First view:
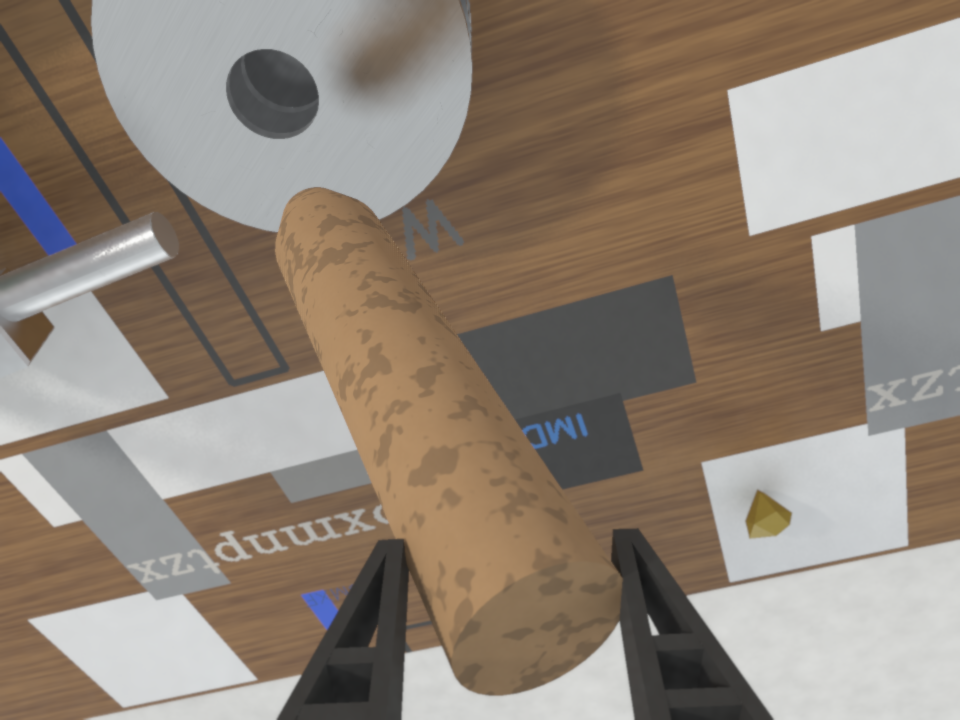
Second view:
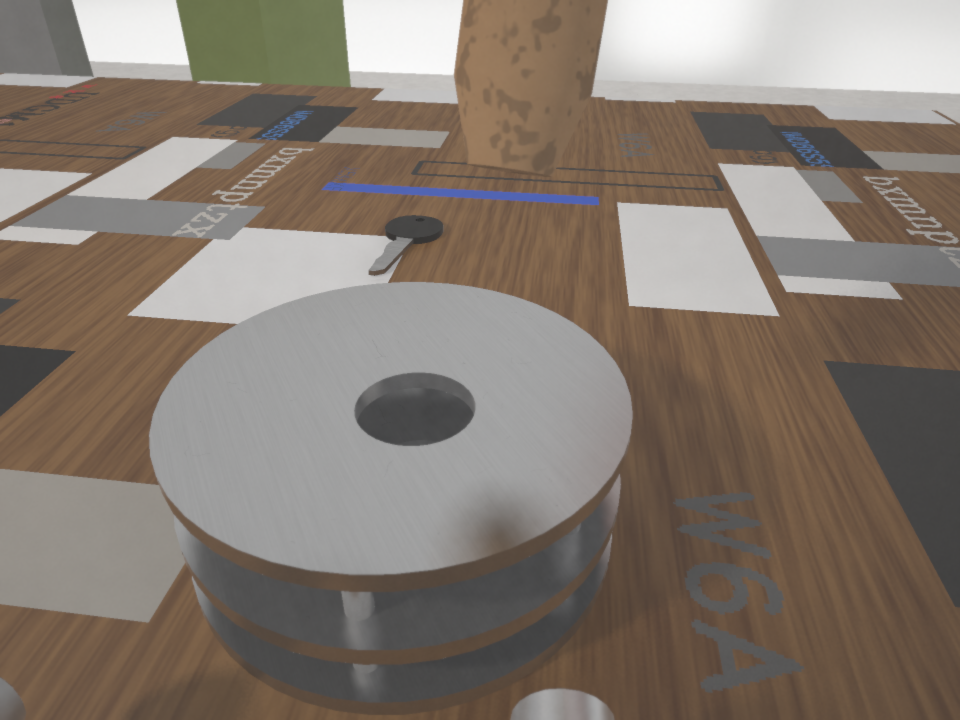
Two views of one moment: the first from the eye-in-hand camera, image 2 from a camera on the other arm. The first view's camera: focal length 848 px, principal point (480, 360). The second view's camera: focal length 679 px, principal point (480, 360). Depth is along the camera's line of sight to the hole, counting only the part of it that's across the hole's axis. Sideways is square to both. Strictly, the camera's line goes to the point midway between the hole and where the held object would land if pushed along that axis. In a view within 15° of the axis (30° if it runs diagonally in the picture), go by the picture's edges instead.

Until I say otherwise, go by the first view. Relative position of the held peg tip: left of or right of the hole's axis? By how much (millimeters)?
18.8 mm right
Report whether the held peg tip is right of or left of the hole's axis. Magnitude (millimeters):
18.8 mm right
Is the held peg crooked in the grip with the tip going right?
no
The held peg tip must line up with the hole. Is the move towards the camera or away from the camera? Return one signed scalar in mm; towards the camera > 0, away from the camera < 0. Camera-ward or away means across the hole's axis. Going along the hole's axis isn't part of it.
3.3
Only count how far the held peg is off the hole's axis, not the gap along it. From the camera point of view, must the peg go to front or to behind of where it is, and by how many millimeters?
To front, 3.3 mm
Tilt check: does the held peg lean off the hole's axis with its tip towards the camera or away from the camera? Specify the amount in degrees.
11° away
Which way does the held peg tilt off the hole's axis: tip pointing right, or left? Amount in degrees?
18° left
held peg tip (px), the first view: (315, 217)
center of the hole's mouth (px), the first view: (272, 95)
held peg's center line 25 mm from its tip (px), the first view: (344, 271)
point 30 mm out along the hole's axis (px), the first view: (248, 144)
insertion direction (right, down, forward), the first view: [-0.01, -0.61, 0.79]
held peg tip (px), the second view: (509, 170)
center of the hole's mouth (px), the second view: (415, 406)
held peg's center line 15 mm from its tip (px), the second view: (524, 75)
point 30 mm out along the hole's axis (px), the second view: (407, 263)
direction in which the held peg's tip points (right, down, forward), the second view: [-0.14, 0.96, 0.23]
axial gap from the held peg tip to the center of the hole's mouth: 42.9 mm
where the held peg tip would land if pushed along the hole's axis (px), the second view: (502, 380)
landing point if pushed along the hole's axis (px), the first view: (338, 138)
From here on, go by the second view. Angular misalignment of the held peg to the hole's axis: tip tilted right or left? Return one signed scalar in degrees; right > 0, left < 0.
-8
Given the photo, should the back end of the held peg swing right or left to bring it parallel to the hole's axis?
left
